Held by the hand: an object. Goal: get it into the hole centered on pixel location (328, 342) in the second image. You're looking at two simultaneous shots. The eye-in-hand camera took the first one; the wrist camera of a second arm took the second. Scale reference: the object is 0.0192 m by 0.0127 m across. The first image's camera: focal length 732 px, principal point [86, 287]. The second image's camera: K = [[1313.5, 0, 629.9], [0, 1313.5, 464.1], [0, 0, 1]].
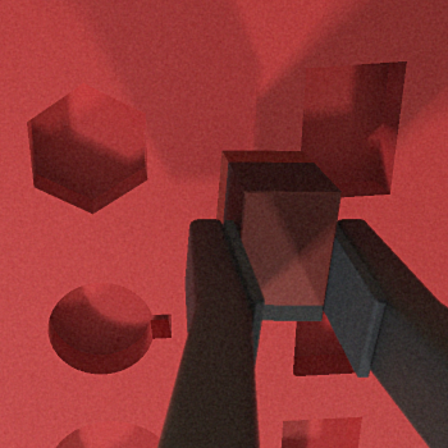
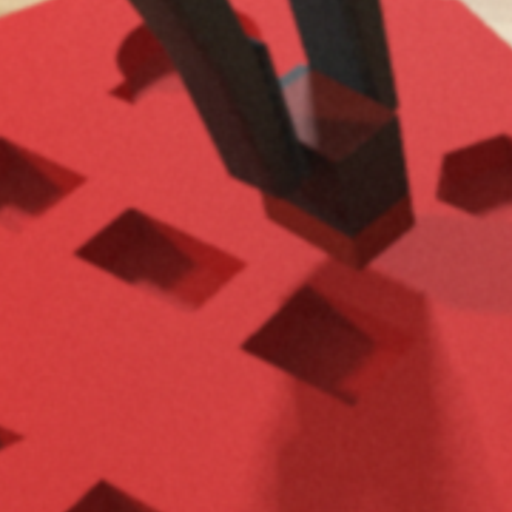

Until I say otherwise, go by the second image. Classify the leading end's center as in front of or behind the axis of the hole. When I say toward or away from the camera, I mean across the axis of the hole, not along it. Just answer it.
behind
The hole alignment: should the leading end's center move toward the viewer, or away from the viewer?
toward
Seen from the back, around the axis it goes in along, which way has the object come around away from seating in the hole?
Clockwise
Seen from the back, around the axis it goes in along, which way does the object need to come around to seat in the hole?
Counterclockwise
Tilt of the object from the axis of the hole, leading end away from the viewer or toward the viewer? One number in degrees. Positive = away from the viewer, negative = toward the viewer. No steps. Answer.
+1.1
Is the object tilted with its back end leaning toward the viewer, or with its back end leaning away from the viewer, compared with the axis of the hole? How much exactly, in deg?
toward, 1.1°
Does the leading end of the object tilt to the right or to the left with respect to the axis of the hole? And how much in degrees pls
left, 2.1°
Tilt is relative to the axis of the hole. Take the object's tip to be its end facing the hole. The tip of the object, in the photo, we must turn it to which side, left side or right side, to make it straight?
right
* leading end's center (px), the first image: [255, 208]
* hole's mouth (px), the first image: [349, 133]
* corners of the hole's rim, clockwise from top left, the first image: [306, 68], [407, 61], [390, 194], [297, 200]
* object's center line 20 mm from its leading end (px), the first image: [282, 255]
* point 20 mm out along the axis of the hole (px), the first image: [394, 172]
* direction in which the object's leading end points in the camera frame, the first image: [0.02, -0.43, 0.90]
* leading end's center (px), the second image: [341, 223]
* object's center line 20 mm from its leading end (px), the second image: [319, 117]
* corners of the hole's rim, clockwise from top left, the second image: [237, 347], [306, 282], [420, 337], [353, 407]
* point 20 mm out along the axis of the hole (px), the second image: [298, 243]
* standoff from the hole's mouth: 6 mm
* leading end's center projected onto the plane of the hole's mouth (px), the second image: [349, 253]
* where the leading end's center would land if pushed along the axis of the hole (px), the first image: [248, 194]
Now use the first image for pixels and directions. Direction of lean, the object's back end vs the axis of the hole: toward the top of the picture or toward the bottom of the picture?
up
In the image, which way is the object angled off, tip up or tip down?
Tip down
